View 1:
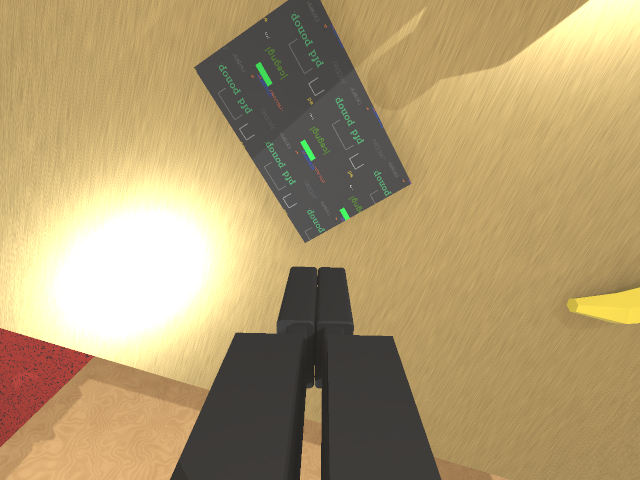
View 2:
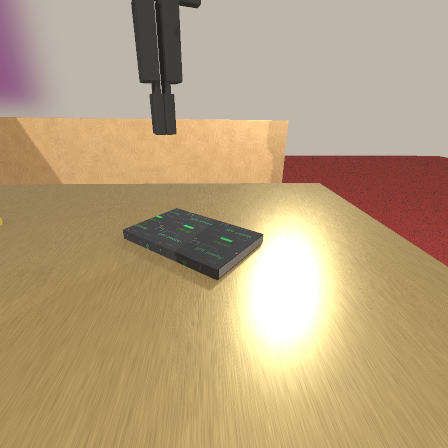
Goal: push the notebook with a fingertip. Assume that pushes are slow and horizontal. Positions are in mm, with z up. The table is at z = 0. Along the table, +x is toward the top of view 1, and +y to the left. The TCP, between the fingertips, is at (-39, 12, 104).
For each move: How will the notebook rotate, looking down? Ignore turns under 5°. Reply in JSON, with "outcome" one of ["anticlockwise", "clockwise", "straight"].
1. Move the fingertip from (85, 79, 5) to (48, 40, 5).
{"outcome": "straight"}
